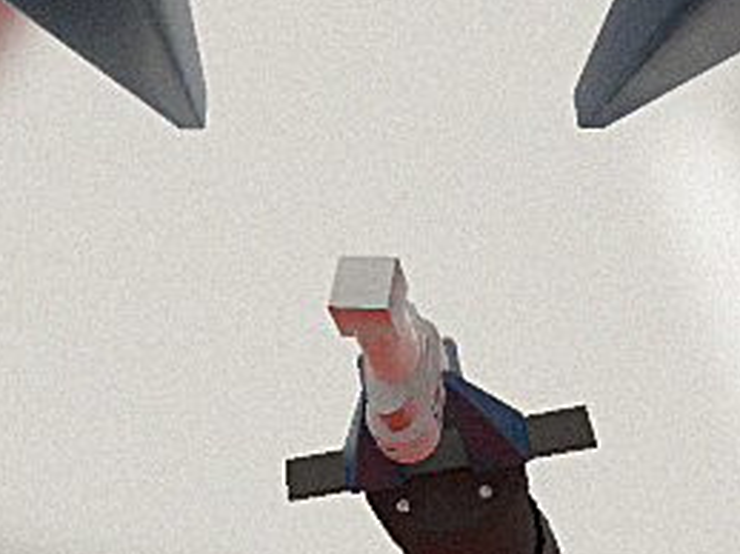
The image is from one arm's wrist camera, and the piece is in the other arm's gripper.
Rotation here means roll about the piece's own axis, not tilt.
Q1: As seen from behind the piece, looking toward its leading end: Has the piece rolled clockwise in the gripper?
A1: No
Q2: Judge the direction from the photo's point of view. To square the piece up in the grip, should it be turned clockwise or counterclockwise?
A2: Counterclockwise
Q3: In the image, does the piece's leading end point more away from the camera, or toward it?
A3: Toward
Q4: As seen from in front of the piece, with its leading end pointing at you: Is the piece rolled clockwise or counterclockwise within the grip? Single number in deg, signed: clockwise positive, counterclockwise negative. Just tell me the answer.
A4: 16
